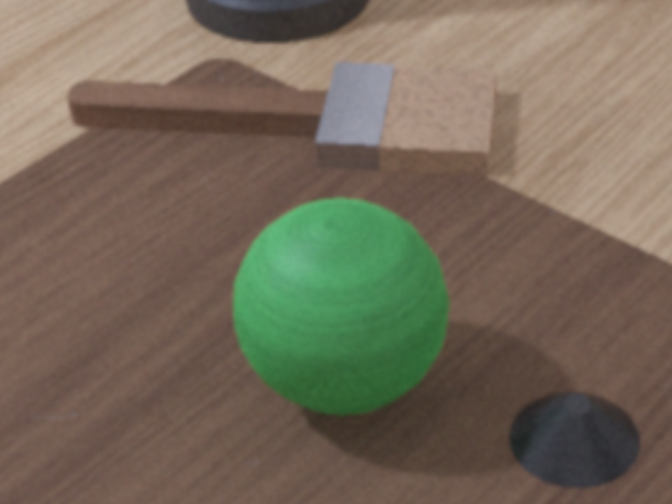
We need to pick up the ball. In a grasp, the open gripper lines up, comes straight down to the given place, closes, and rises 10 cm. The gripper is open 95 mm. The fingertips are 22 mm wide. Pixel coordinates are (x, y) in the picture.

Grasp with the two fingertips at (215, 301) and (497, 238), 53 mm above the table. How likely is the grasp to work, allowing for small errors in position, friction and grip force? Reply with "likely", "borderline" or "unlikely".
borderline
